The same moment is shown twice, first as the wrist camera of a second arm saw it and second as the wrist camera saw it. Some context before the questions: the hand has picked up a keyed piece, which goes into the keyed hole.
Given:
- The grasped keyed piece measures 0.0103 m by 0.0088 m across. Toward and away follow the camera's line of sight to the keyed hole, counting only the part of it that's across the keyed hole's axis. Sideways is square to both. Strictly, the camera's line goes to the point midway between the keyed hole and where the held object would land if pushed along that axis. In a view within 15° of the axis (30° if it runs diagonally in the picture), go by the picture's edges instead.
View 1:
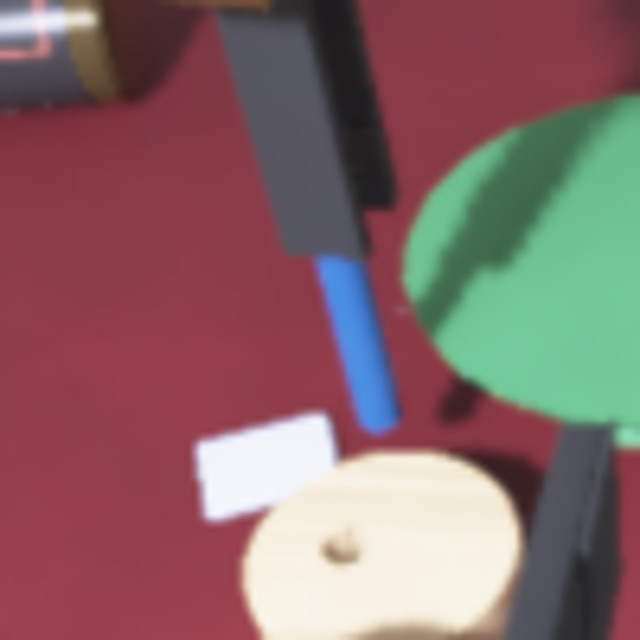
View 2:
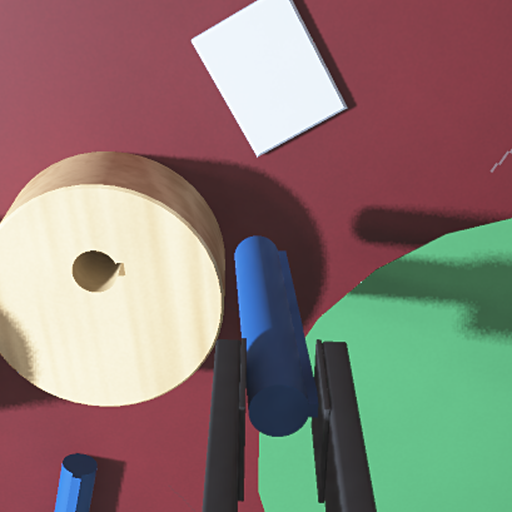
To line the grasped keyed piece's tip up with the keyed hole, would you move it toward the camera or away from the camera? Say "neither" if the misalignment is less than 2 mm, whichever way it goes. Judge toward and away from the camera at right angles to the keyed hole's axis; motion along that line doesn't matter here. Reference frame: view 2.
Away

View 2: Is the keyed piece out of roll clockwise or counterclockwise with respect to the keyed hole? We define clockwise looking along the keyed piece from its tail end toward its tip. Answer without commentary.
Clockwise

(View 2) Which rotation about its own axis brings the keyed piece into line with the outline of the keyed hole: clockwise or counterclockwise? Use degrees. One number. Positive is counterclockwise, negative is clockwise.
6

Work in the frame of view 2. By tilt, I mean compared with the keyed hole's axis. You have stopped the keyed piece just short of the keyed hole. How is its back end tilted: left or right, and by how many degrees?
Right, 2°

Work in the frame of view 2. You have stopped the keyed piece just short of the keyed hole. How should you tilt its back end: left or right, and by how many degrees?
Left, 2°

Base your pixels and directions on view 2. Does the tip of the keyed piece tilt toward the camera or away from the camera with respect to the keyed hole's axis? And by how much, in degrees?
1° away
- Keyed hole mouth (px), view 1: [345, 547]
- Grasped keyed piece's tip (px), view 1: [381, 416]
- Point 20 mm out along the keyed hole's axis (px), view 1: [324, 476]
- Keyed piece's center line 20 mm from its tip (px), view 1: [362, 342]
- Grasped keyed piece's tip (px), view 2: [256, 256]
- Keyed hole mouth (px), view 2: [94, 271]
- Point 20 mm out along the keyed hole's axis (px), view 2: [80, 315]
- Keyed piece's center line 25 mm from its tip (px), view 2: [264, 310]
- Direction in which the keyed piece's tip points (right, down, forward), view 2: [-0.03, -0.44, 0.90]
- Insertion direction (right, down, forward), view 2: [0.00, -0.45, 0.89]
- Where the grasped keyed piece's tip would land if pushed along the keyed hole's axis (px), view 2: [256, 252]
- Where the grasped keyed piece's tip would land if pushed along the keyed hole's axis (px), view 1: [383, 422]
